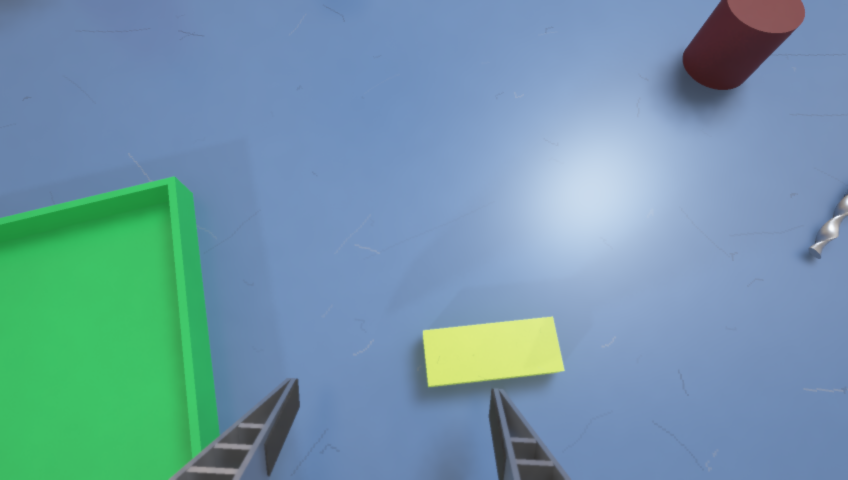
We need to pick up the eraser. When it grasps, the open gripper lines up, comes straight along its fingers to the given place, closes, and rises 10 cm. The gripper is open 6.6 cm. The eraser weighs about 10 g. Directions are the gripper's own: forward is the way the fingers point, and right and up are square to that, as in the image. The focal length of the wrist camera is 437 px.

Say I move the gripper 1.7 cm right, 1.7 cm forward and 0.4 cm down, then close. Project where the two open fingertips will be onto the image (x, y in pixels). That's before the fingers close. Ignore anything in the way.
(355, 374) and (527, 383)

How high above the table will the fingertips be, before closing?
0.9 cm

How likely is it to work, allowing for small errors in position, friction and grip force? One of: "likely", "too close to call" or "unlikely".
unlikely
